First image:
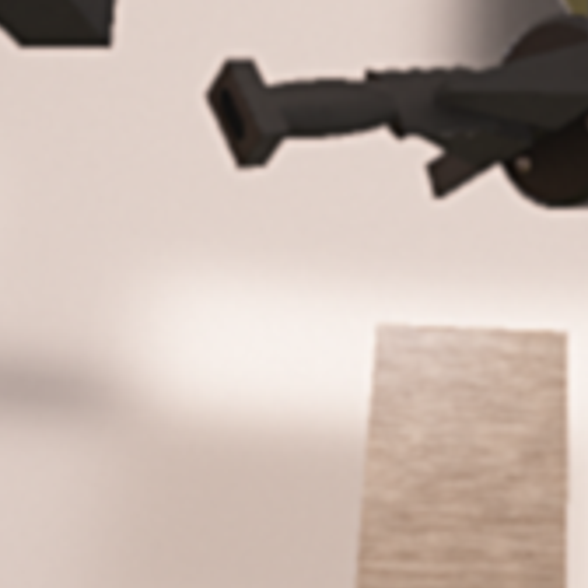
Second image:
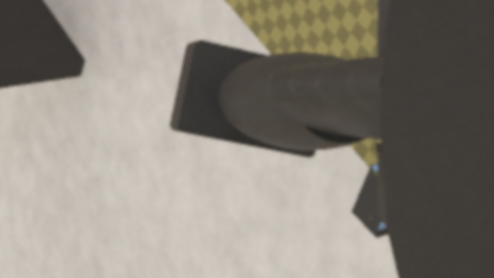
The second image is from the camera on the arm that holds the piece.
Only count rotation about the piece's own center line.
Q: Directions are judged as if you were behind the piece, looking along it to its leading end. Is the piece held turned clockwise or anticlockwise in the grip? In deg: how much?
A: 12 degrees clockwise
